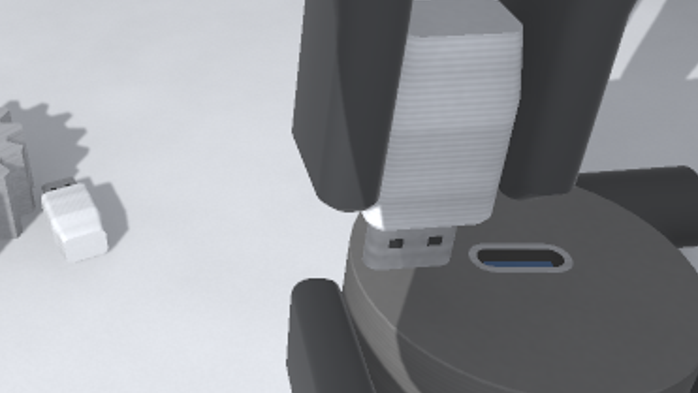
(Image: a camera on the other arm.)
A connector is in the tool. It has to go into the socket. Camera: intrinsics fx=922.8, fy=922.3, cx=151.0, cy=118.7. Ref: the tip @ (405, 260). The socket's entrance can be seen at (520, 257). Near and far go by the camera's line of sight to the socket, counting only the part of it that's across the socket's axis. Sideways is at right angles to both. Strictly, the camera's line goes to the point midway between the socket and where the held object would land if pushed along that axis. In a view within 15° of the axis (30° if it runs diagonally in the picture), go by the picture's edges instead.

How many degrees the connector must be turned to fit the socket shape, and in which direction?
6° clockwise

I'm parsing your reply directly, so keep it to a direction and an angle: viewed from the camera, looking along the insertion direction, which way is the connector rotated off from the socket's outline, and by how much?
counterclockwise 6°

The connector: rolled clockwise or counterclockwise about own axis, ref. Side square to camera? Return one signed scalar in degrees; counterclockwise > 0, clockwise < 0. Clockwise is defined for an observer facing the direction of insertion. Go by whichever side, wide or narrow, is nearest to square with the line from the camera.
26

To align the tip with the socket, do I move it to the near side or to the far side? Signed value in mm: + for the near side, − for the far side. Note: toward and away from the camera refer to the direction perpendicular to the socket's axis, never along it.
-8.1

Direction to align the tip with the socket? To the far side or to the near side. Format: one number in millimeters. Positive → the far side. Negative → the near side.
8.1

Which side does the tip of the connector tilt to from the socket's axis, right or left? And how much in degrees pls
0°

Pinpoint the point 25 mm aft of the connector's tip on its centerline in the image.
(451, 22)

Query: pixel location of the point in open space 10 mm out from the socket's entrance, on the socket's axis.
(543, 175)

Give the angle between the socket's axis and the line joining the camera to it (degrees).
52°

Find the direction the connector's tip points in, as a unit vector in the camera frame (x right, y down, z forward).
[0.00, 0.84, 0.54]

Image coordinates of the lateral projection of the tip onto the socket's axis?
(525, 238)

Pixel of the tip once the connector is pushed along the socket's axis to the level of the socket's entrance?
(401, 281)

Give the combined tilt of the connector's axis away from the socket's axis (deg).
0°
